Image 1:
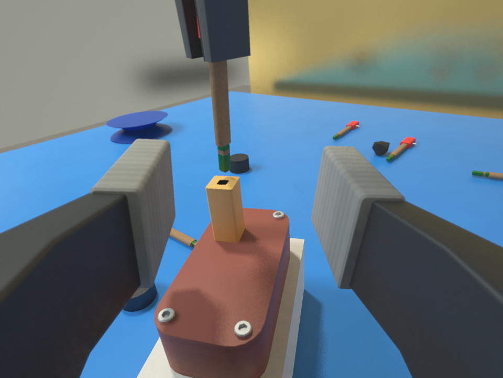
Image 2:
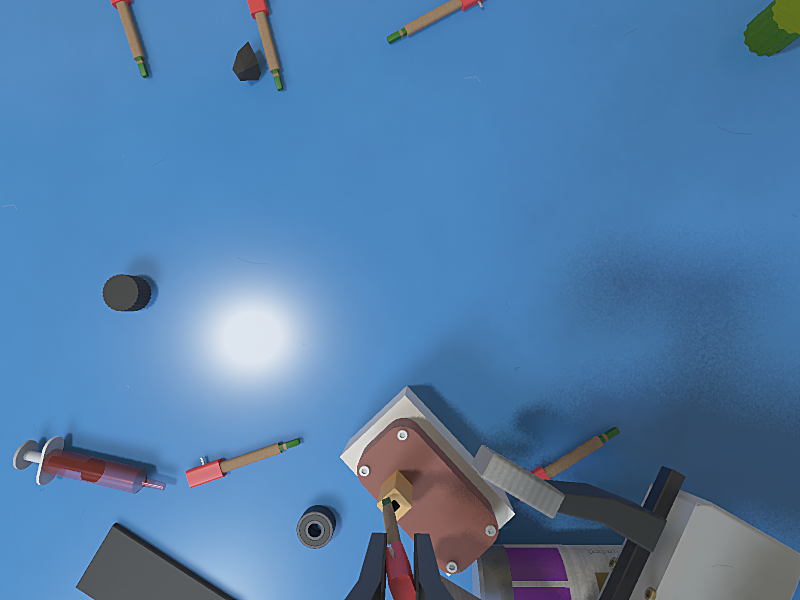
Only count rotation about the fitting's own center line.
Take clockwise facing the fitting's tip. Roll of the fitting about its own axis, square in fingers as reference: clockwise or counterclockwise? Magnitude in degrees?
clockwise, 22 deg
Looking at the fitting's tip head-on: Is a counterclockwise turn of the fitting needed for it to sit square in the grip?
yes
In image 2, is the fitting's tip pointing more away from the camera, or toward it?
away
